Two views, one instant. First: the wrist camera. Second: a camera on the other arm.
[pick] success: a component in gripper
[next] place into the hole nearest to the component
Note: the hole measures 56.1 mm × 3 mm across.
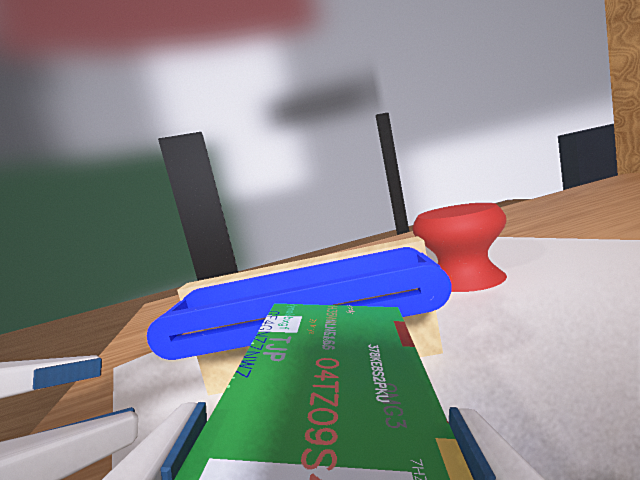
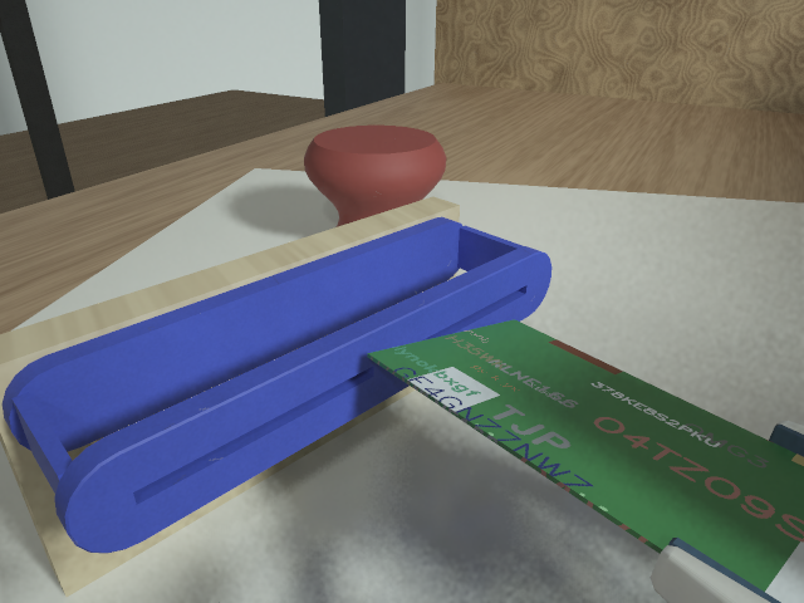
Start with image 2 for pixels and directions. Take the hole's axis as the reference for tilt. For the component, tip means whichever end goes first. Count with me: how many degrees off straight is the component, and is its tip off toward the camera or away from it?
2 degrees, away from the camera.
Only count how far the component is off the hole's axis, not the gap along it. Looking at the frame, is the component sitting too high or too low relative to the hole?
Too low
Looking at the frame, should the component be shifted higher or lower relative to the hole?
Higher
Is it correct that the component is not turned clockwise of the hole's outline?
No
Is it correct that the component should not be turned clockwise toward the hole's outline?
Yes
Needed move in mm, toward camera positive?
-9.1 mm
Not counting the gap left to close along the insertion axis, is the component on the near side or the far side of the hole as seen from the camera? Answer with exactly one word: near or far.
near
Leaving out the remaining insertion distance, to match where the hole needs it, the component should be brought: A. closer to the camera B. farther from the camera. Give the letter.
B
